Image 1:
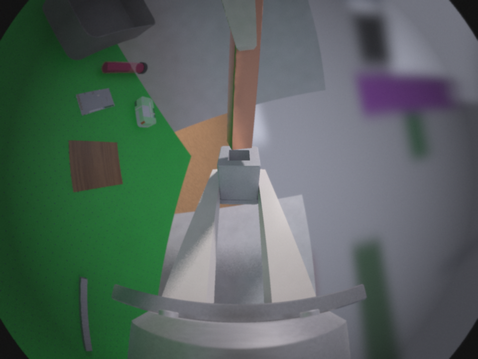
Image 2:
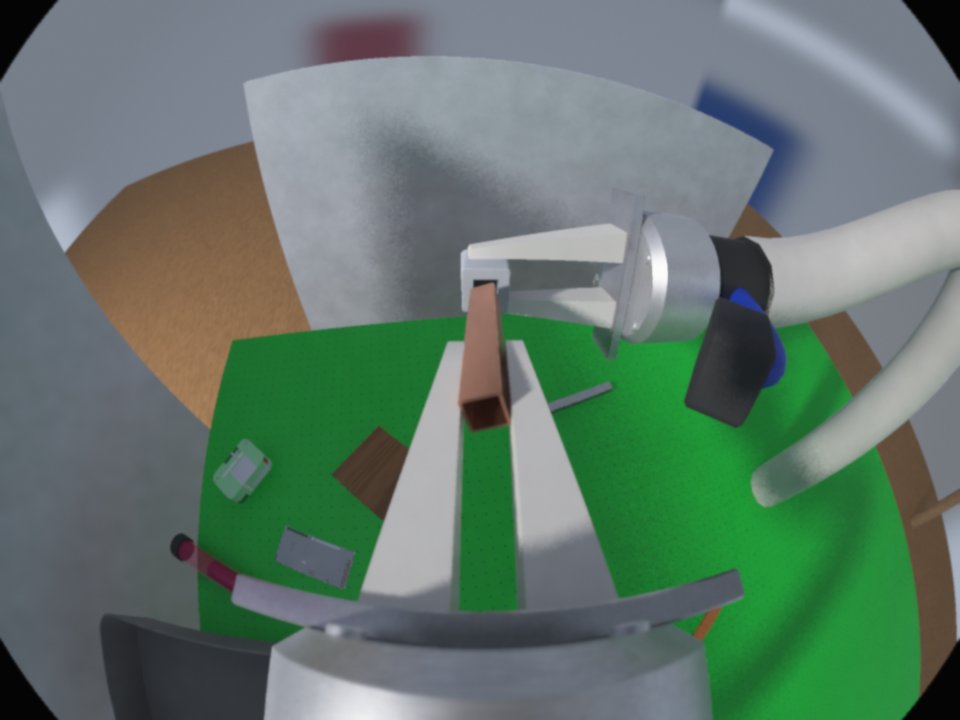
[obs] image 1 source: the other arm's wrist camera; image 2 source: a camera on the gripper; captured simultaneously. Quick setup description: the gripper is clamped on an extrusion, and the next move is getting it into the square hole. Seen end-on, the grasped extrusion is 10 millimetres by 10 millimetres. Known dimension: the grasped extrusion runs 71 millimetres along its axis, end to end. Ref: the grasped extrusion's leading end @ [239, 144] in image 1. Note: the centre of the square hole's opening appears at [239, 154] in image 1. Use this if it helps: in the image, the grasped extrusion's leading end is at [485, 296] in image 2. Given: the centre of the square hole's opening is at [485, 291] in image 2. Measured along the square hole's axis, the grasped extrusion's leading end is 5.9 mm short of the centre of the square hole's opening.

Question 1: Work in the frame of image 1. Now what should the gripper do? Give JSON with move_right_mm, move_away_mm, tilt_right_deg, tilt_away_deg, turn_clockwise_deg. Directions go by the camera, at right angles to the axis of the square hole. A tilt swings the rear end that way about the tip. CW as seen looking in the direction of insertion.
{"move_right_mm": 0.0, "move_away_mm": -0.2, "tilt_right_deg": -3, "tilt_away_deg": 0, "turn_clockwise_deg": 17}

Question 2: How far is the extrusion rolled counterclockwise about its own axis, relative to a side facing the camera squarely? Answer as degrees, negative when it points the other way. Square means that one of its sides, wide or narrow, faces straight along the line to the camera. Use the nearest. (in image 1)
17

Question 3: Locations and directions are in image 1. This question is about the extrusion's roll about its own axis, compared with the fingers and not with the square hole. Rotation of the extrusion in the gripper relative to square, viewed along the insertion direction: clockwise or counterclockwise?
Counterclockwise

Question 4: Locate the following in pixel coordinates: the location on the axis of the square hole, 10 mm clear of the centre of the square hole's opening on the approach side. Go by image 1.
[239, 136]

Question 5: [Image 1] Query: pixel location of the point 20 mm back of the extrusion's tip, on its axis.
[241, 103]

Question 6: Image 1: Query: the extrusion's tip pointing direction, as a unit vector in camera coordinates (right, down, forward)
[-0.05, 0.79, 0.61]

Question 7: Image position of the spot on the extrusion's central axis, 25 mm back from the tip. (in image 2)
[485, 323]

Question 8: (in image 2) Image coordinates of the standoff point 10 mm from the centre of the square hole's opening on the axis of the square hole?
[485, 301]

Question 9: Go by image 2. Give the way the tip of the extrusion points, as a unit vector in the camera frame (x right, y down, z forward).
[0.01, -0.53, 0.85]

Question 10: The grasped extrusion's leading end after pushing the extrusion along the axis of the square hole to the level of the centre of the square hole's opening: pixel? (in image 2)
[485, 291]

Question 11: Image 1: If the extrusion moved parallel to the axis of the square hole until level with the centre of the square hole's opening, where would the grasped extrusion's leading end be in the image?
[239, 154]

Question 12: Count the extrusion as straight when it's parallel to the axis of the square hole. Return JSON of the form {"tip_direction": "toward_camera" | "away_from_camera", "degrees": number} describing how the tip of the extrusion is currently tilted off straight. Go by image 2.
{"tip_direction": "away_from_camera", "degrees": 3}

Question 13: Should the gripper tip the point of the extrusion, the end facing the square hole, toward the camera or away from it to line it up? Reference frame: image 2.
Toward the camera
